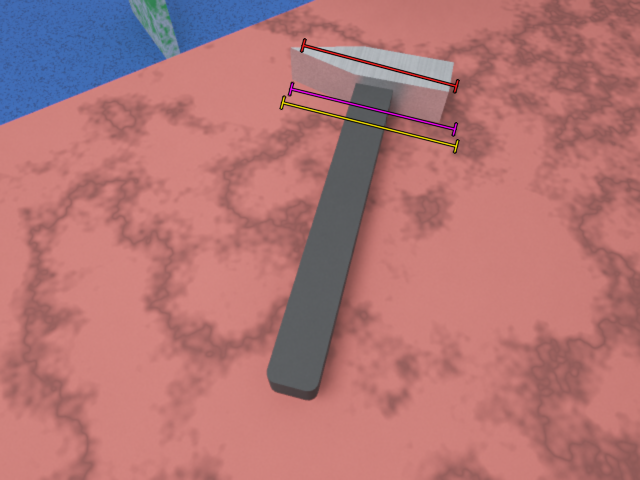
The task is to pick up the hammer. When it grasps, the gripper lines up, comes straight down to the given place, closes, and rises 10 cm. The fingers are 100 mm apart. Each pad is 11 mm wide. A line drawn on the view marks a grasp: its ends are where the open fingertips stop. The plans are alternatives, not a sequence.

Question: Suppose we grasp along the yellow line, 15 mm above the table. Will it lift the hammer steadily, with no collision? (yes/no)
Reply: yes

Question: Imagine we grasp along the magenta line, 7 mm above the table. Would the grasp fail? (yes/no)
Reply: no
